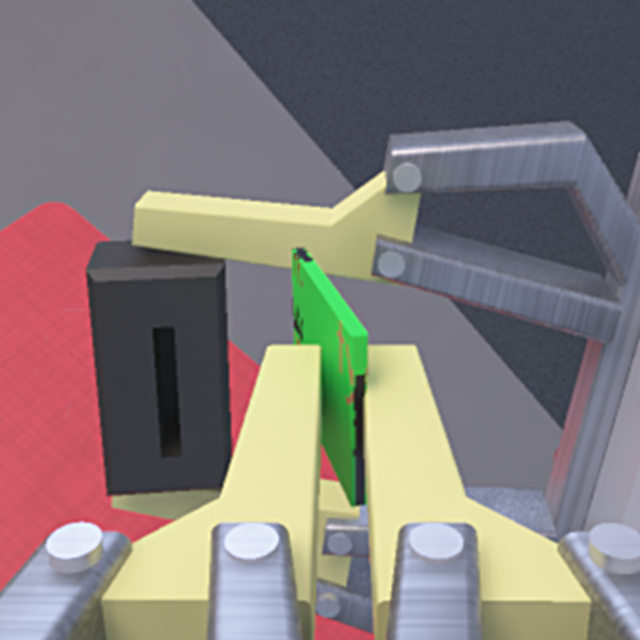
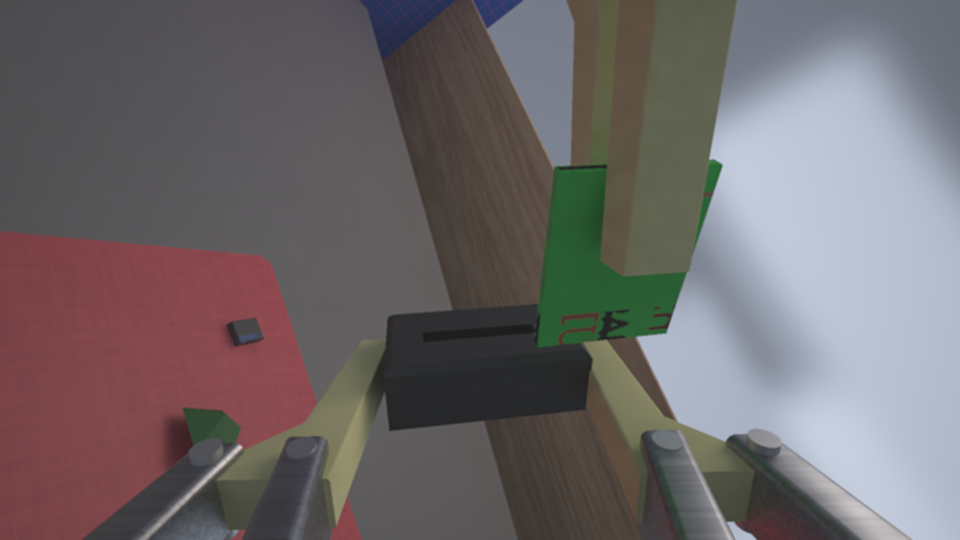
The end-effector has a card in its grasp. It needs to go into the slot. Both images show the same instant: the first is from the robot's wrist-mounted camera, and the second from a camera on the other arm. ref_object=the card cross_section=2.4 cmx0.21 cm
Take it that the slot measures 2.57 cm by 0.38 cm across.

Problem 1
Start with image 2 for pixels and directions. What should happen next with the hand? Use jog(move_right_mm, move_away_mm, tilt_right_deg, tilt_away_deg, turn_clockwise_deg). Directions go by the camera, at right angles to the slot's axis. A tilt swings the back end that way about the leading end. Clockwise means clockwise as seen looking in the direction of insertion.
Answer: jog(-24.2, 15.8, -2, 7, 1)
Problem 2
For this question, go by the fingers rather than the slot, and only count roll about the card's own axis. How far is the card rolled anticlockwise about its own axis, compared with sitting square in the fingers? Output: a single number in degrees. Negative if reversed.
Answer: 0
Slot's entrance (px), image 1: (167, 393)
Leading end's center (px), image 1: (299, 319)
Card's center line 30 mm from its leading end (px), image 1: (354, 416)
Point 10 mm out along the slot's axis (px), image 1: (164, 423)
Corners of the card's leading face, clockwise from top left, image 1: (291, 247), (304, 246), (307, 386), (294, 387)
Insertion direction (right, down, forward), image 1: [-0.11, -0.31, 0.94]
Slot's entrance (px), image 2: (479, 332)
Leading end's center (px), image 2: (600, 337)
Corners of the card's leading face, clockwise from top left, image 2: (533, 339), (660, 326), (666, 334), (537, 348)
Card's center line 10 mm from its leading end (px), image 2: (611, 292)
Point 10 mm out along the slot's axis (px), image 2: (479, 294)
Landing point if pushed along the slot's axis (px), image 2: (592, 390)
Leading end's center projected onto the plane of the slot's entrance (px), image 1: (292, 290)
